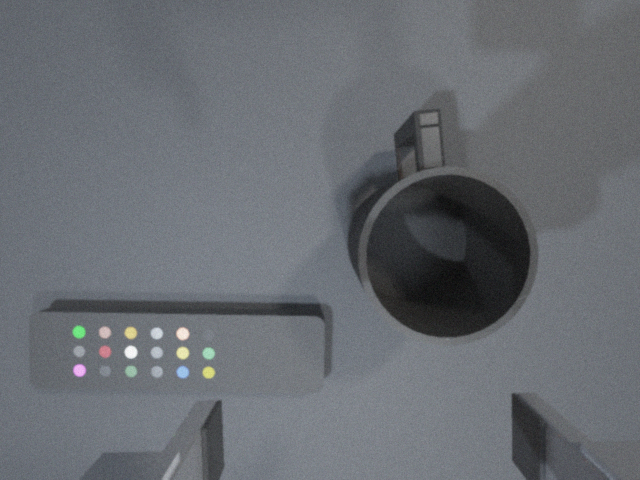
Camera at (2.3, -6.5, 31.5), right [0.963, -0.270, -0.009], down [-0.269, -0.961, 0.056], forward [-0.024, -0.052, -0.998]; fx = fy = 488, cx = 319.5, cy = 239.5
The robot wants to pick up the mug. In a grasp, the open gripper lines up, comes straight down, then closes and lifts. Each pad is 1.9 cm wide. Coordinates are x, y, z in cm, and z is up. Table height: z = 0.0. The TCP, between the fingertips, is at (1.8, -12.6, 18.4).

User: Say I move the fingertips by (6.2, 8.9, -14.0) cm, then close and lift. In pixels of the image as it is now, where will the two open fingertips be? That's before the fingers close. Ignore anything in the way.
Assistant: (339, 136) and (484, 132)

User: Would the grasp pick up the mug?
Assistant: Yes
